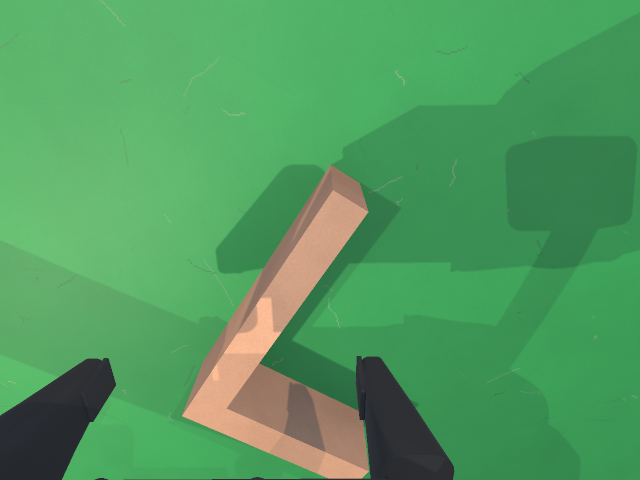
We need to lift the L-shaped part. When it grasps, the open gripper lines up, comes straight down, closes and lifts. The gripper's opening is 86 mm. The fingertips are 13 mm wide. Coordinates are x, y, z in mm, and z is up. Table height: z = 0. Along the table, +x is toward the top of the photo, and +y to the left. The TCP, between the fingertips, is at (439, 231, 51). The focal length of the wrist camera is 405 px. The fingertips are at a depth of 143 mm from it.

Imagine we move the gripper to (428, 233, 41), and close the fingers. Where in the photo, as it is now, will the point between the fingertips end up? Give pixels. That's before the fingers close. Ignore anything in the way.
(238, 374)

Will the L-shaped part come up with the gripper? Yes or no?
No

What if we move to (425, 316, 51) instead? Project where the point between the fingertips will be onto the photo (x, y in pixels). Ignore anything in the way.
(7, 398)

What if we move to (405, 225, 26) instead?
(266, 390)

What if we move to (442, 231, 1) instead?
(254, 287)

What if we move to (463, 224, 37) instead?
(257, 289)

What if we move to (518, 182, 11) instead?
(373, 120)

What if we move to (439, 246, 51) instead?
(193, 370)
